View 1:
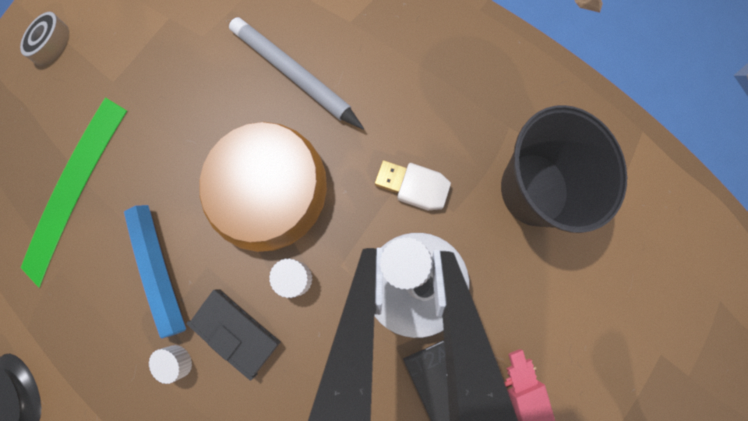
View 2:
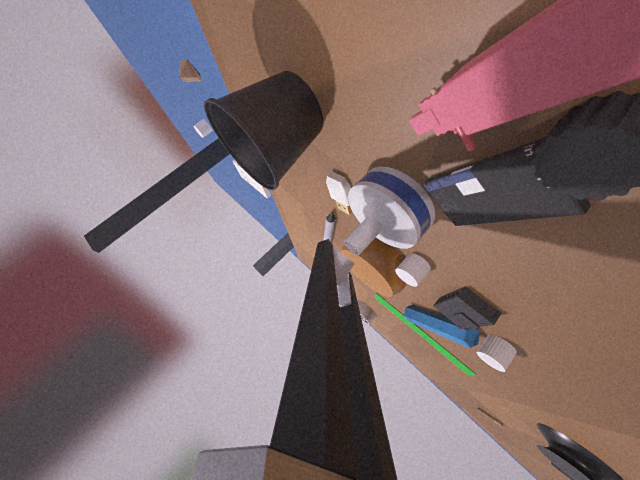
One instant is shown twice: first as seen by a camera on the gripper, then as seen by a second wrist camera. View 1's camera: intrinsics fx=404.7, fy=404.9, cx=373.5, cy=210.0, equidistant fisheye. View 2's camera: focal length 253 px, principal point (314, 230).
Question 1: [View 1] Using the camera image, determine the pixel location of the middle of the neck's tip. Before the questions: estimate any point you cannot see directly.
(424, 286)

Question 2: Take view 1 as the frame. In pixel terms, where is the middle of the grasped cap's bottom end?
(410, 264)

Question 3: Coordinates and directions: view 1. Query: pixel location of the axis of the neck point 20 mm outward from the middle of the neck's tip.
(432, 287)

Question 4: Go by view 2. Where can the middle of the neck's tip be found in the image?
(351, 248)

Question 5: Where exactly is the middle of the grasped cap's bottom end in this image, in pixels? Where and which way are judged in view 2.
(341, 255)

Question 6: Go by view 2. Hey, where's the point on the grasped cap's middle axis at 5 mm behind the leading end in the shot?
(336, 263)

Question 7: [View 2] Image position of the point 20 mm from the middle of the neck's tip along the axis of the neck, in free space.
(324, 275)

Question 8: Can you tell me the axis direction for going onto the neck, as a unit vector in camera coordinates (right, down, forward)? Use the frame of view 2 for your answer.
[0.69, -0.67, 0.26]

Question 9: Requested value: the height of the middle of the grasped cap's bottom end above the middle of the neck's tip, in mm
3.9 mm

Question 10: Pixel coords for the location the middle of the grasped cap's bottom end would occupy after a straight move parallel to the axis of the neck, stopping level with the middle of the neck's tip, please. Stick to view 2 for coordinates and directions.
(346, 250)

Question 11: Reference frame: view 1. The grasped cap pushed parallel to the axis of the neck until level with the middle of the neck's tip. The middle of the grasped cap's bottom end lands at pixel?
(409, 265)

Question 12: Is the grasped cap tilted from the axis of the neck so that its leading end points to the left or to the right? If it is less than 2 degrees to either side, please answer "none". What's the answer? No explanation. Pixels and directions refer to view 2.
left

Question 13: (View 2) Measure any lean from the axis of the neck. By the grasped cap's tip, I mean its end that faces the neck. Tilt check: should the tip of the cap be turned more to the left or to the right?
right

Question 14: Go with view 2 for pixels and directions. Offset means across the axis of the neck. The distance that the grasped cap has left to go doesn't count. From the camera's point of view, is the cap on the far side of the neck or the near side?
The far side

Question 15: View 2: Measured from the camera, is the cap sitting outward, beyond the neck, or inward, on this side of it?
Outward

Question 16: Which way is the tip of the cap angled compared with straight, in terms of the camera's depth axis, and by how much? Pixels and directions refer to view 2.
Toward the camera, 7.5°

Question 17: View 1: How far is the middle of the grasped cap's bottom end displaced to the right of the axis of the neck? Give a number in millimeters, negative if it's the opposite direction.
-5.8

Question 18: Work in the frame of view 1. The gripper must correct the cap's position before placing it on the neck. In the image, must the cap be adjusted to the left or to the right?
To the right
